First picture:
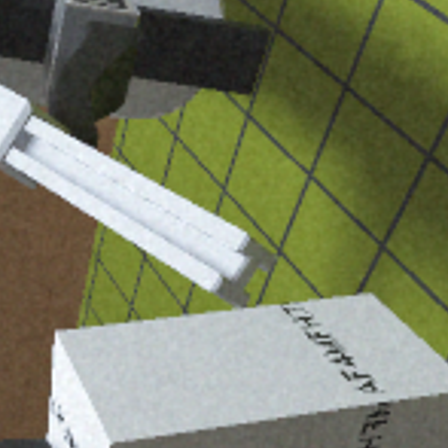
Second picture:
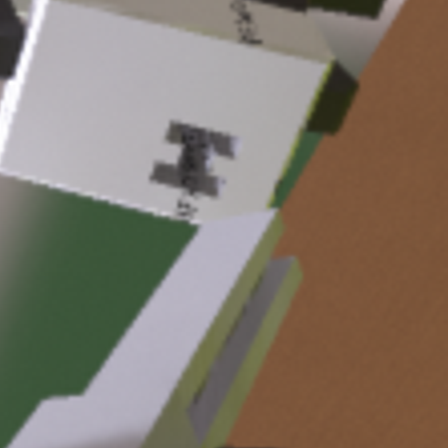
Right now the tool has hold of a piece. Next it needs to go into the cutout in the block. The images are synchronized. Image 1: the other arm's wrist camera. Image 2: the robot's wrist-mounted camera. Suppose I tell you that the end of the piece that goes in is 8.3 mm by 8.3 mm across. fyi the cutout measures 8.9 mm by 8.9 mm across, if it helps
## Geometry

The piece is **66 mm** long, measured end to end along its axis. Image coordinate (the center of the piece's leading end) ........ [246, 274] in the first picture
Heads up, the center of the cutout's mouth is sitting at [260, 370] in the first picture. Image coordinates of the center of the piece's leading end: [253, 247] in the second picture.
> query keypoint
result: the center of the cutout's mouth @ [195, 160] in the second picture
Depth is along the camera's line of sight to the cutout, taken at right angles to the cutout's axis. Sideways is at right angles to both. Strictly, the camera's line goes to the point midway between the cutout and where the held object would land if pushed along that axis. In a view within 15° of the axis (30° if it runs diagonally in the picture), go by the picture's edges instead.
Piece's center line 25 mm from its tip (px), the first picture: [116, 197]
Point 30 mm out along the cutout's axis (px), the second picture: [220, 286]
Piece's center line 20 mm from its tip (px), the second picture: [211, 320]
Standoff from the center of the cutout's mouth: 15.3 mm
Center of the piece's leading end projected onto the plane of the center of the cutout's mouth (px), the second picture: [237, 186]
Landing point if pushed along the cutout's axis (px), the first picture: [313, 348]
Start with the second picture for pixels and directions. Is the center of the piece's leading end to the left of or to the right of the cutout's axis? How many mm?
4.2 mm right
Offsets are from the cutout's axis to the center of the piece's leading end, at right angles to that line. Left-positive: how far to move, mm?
4.2 mm
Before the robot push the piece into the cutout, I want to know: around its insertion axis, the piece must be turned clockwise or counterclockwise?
Clockwise
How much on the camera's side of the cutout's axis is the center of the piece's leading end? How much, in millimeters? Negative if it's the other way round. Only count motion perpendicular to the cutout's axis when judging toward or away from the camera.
-4.7
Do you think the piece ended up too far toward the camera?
No
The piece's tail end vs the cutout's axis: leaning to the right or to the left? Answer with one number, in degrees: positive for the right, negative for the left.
-17
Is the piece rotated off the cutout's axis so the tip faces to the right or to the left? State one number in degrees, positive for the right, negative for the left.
17
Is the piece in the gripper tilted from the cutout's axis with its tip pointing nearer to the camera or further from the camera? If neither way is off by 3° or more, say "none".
Further
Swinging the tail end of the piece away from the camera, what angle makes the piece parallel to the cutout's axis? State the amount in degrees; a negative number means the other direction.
11
